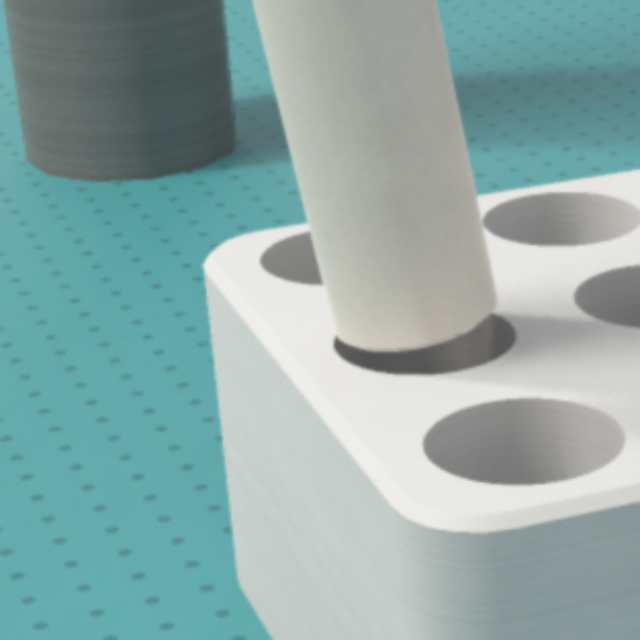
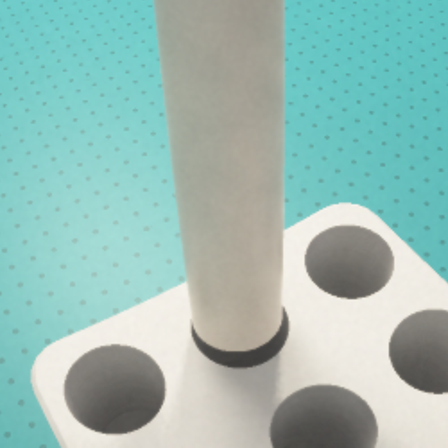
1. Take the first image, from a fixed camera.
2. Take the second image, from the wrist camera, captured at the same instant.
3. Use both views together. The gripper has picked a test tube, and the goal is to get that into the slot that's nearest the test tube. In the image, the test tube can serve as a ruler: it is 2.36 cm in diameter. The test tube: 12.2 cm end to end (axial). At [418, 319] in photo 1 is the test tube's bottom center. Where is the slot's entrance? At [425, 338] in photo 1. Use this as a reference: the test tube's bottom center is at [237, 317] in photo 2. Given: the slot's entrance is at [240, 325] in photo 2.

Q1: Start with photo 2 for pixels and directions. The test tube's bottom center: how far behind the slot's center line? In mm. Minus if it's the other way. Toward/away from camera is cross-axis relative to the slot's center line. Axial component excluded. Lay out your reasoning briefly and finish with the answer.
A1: Photo 2: bottom at [237, 317], slot at [240, 325]
Photo 1: bottom at [418, 319], slot at [425, 338]
Let g be the gap along the axis, d the offset away from photo 2's camera, and s the offset to the right in photo 2
s ≈ -0.8 mm
In photo 2 it looks 2.0 mm out along the axis: 0.45 g + 0.89 d = 2.0
In photo 1 it looks 2.7 mm out along the axis: 0.92 g + 0.09 d + 0.37 s = 2.7
Solving: g = 3.2 mm, d = 0.6 mm
Answer: 0.6
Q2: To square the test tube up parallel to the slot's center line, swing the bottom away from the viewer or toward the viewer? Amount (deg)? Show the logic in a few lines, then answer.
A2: Bottom at [237, 317]
50 mm back along its center line: [229, 181]
If it were straight, that would be at [235, 207]
The difference has a component of 28.0 px away from the viewer
At about 3.68 px/mm, that's 28.0 / 3.68 = 7.6 mm
Its rear end leans asin(7.6 / 50) = 9° that way, so its bottom points toward the viewer
Answer: Away, 9°
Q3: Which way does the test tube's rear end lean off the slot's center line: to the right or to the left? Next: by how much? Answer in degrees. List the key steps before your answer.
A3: Bottom at [237, 317]
50 mm back along its center line: [229, 181]
If it were straight, that would be at [235, 207]
The difference has a component of 6.7 px to the left
At about 4.78 px/mm, that's 6.7 / 4.78 = 1.4 mm
Its rear end leans asin(1.4 / 50) = 2° that way, so its bottom points to the right
Answer: Left, 2°
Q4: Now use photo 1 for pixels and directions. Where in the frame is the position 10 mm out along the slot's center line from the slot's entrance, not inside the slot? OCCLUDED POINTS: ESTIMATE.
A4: [421, 272]
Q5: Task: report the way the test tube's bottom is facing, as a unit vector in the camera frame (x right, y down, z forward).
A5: [0.18, 0.86, 0.47]
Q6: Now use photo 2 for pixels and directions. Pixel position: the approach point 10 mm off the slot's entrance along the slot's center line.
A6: [240, 308]
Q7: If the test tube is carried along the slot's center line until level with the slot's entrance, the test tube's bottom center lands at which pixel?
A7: [237, 322]
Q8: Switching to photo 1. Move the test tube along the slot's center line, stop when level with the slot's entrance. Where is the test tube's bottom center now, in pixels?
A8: [419, 340]
